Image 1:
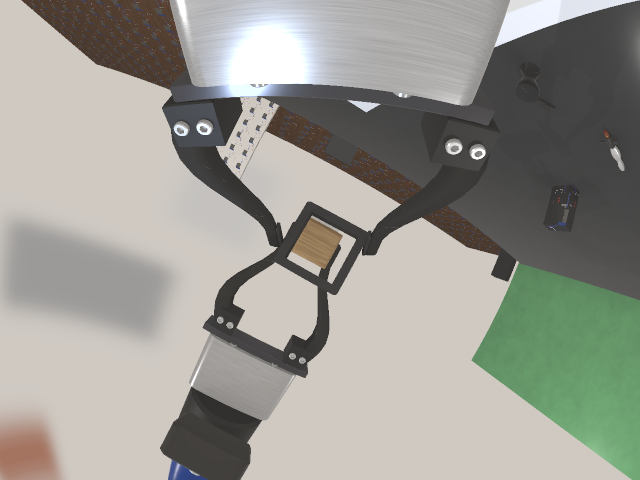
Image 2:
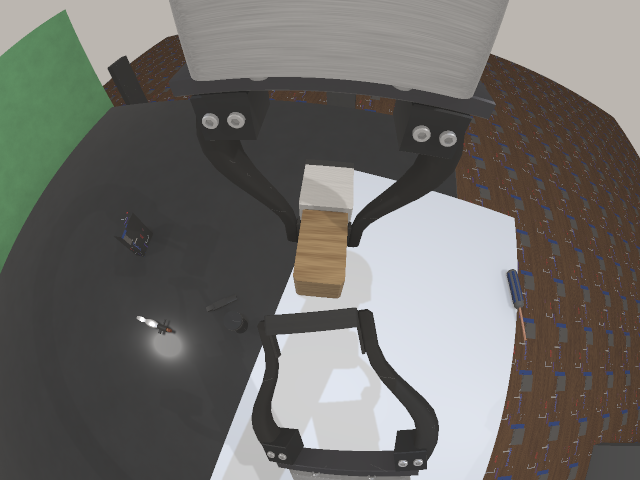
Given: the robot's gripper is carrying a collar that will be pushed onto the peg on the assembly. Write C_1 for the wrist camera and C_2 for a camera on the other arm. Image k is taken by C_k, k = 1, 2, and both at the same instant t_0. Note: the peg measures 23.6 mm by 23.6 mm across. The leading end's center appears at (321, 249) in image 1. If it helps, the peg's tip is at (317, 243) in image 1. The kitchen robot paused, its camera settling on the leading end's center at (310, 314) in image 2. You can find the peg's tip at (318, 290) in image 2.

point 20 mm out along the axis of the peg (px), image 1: (318, 248)
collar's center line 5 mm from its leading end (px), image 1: (321, 247)
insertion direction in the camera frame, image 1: [-0.04, -0.10, 0.99]
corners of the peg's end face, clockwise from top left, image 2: (296, 280), (340, 284), (337, 298), (298, 295)
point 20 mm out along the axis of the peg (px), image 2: (314, 330)
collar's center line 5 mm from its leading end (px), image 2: (311, 324)
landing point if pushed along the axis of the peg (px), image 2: (313, 289)
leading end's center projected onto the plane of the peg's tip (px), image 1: (320, 246)

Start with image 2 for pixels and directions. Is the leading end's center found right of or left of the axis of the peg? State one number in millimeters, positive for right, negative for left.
-2.5

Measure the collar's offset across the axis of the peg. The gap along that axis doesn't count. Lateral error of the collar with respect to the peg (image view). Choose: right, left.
Left

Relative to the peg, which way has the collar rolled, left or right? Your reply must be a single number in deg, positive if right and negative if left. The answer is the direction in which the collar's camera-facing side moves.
1

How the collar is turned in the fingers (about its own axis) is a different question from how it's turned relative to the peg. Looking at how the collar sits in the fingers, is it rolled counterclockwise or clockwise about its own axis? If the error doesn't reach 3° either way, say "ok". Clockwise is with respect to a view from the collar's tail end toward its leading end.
clockwise

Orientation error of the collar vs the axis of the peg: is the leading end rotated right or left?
left

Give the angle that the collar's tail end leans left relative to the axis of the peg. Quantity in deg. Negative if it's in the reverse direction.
-11

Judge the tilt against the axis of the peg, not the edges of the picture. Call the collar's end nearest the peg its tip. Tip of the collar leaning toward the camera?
Yes

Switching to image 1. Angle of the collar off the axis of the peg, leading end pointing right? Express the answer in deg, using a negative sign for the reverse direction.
4
